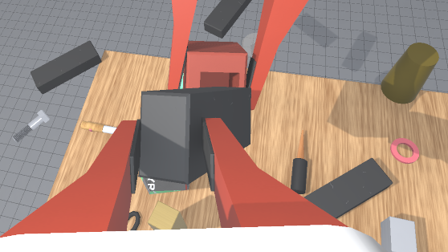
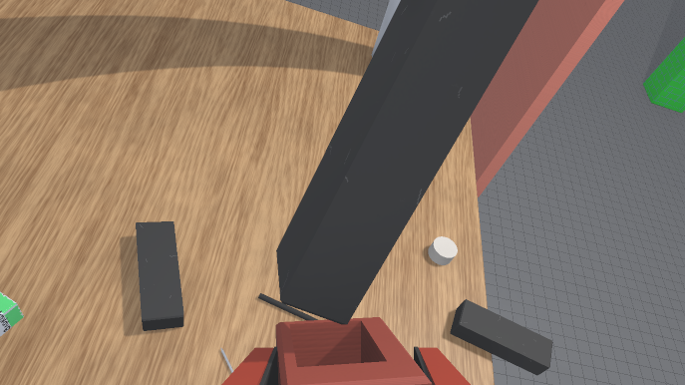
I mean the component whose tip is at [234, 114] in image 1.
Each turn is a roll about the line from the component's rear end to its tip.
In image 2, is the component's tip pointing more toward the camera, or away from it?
Away
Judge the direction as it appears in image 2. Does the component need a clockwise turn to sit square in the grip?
No
